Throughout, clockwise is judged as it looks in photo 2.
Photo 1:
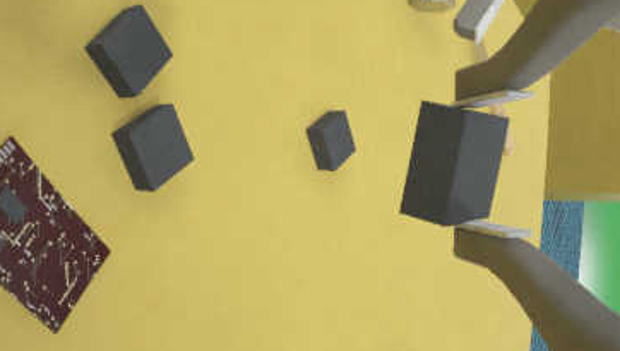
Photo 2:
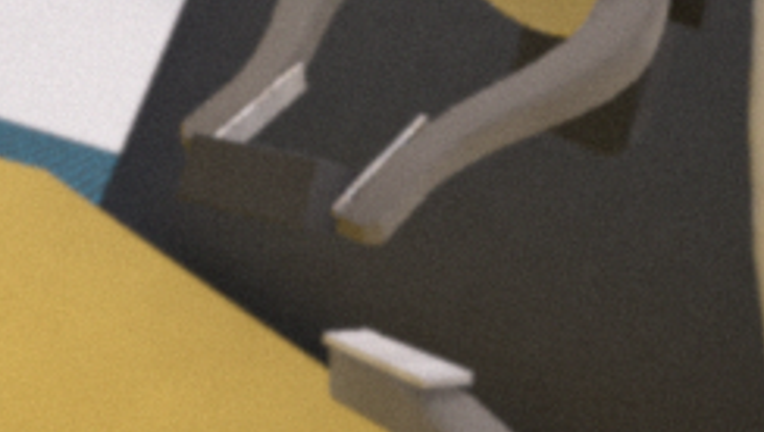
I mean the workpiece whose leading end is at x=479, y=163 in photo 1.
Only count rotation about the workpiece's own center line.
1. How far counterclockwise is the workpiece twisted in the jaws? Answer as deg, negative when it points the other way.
12
